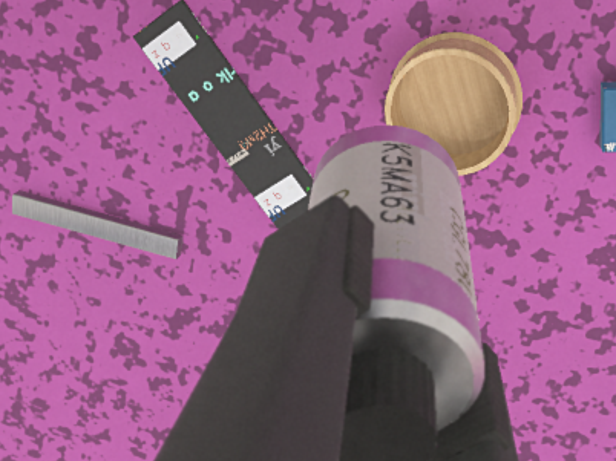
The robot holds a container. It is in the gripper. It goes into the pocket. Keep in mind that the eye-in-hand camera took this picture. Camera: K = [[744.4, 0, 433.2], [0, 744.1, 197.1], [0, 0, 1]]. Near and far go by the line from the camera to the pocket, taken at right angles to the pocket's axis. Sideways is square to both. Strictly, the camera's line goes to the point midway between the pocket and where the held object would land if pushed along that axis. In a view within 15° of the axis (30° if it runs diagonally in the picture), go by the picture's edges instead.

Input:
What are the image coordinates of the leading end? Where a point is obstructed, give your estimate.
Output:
(387, 185)
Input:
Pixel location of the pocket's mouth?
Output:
(449, 114)
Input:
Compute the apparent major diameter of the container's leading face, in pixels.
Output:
128 px
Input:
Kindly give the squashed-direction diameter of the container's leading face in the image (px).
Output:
108 px
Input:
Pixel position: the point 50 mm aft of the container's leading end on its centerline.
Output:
(384, 330)
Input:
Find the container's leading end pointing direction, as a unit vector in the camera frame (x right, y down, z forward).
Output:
[-0.04, -0.55, 0.83]
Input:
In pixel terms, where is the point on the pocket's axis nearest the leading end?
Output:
(414, 201)
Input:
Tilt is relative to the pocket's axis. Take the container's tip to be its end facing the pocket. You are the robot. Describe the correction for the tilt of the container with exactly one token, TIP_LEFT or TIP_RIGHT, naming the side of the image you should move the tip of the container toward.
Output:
TIP_RIGHT
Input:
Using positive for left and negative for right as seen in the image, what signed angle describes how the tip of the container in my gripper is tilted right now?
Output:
13.5°
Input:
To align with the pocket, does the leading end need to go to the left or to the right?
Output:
Right
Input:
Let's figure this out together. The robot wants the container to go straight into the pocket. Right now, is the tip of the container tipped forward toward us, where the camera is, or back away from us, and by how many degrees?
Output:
Forward toward us, 7.1 degrees.
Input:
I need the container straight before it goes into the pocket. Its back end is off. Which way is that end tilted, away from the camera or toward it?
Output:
Away from the camera.
